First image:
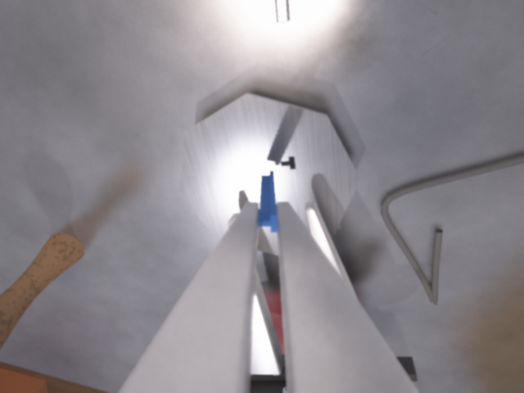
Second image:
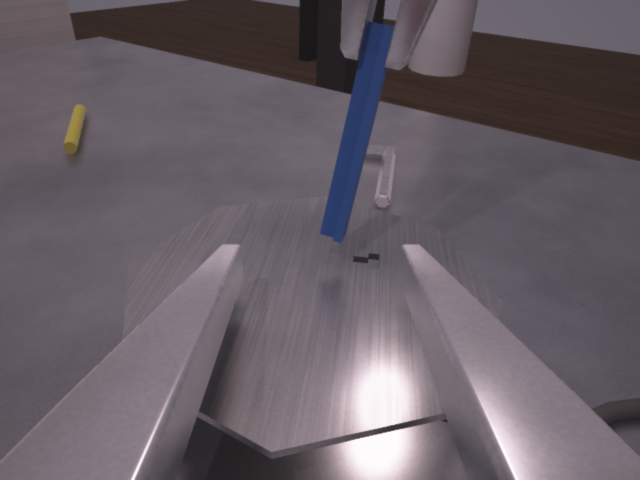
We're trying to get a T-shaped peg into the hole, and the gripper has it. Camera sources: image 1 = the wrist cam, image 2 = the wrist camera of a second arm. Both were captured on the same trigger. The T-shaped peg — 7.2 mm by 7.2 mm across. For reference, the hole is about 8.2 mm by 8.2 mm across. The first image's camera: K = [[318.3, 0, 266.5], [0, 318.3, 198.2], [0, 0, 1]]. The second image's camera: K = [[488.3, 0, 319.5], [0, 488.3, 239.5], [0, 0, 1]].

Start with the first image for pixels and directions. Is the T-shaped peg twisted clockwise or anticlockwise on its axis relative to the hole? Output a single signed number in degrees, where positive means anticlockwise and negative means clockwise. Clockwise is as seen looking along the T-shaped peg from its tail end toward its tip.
-8.6
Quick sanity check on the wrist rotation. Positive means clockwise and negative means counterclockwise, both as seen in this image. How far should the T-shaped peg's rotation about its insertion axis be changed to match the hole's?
-8.6°
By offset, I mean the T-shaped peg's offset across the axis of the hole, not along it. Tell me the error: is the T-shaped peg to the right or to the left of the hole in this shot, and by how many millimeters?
To the left, 9.8 millimeters
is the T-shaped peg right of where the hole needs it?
no
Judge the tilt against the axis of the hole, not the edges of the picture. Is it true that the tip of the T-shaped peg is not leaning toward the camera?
Yes
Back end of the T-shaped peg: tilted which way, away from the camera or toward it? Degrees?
Toward the camera, 12.9°
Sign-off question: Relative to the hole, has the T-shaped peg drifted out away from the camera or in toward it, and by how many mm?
Out away from the camera, 5.7 mm
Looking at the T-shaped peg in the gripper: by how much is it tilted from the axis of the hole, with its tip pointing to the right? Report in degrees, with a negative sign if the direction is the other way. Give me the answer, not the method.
-4.9
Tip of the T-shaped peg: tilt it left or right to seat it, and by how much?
Right by 4.9°
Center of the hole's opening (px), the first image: (287, 163)
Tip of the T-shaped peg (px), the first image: (267, 176)
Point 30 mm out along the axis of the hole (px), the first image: (283, 191)
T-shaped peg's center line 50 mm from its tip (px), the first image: (267, 213)
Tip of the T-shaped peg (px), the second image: (331, 236)
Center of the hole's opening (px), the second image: (366, 260)
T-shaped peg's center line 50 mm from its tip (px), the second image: (372, 64)
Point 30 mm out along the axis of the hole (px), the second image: (375, 173)
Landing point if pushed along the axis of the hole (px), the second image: (330, 261)
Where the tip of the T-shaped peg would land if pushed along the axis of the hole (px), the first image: (269, 168)
